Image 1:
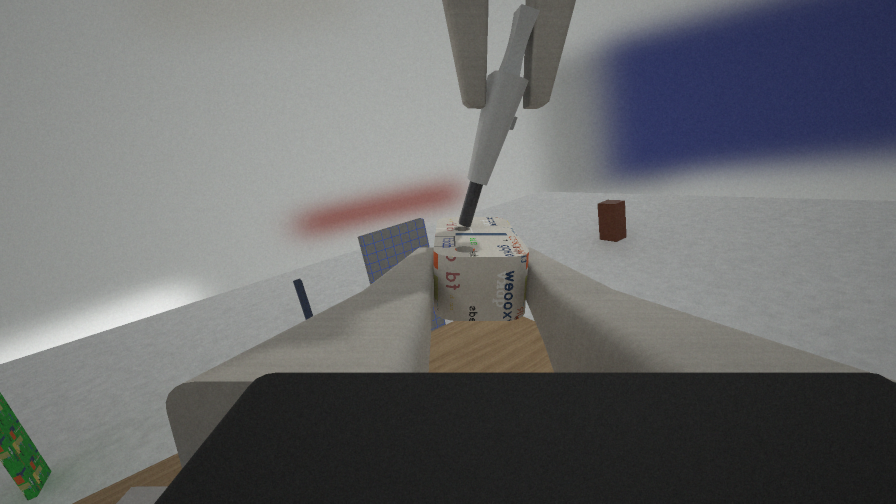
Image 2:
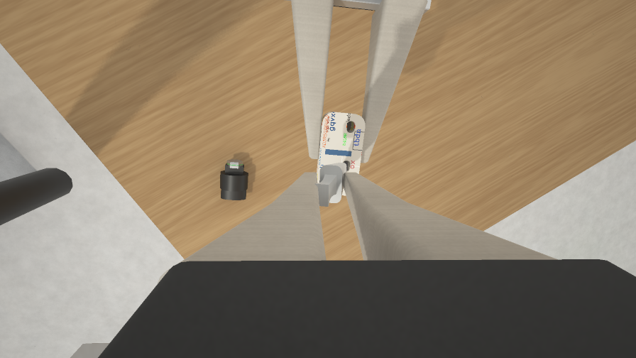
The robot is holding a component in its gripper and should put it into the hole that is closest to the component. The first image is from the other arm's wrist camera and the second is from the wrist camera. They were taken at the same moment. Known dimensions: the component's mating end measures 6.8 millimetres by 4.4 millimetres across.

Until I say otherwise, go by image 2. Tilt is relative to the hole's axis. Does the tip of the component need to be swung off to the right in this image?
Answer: No.

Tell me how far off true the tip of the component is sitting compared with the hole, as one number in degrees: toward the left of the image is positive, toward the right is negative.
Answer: -15.0°

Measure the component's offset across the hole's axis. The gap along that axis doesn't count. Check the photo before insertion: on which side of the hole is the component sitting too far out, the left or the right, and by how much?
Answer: The left, 1.0 mm

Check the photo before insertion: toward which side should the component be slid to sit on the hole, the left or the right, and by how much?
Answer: The right, 1.0 mm

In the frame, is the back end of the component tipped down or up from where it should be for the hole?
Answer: up
